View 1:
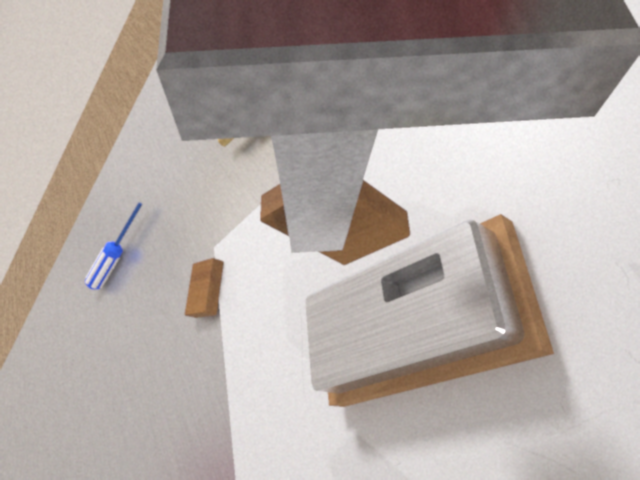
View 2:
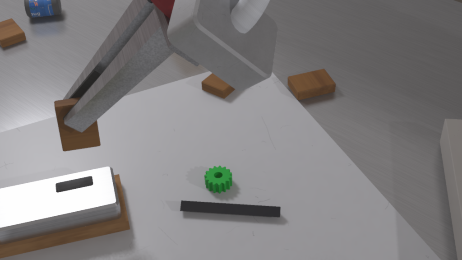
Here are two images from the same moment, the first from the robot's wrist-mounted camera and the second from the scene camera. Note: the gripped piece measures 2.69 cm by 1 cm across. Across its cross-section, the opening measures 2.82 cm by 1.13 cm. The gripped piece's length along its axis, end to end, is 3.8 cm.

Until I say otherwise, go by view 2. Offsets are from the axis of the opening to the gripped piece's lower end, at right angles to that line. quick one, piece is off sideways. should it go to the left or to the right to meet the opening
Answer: to the left
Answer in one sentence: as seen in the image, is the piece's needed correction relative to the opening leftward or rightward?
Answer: Its needed correction is leftward.
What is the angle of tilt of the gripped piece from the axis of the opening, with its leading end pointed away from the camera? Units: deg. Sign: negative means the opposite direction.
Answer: -5
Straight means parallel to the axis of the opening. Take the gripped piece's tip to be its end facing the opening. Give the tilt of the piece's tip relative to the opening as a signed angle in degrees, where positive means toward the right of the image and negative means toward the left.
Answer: -4°
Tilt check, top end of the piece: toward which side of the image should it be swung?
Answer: Left
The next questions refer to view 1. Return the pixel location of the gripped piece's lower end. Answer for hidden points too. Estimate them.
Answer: (375, 239)
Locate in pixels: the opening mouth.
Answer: (410, 278)
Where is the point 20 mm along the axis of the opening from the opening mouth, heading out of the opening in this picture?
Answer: (377, 265)
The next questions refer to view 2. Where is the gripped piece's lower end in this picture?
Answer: (81, 145)
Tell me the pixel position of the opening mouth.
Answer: (74, 184)
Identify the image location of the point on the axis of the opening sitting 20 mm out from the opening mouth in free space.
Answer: (69, 164)
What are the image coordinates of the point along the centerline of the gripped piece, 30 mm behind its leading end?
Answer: (75, 110)
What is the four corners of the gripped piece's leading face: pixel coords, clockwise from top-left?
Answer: (63, 144), (98, 139), (99, 146), (64, 151)
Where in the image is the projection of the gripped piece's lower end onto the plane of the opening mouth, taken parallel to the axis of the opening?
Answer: (90, 180)
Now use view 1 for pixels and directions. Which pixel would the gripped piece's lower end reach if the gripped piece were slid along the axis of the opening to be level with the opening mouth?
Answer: (437, 266)
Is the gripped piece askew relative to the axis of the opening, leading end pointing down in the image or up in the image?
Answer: Down
